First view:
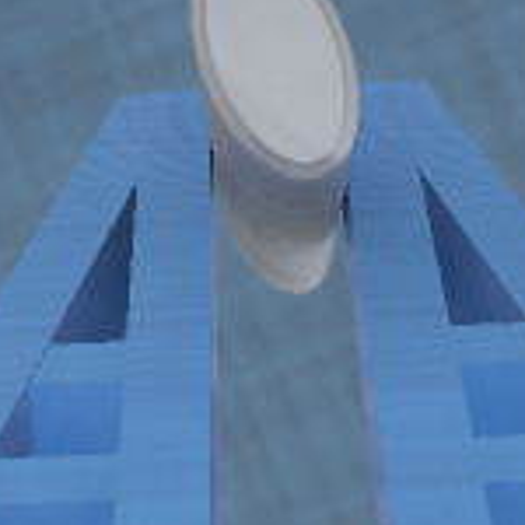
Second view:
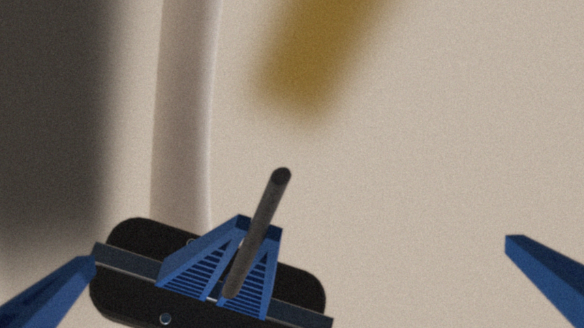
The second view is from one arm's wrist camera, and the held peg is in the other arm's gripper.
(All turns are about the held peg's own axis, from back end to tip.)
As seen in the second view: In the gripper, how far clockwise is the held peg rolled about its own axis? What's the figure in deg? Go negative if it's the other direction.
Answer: 18.3

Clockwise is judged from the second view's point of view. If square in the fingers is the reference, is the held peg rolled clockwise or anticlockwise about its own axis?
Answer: Clockwise
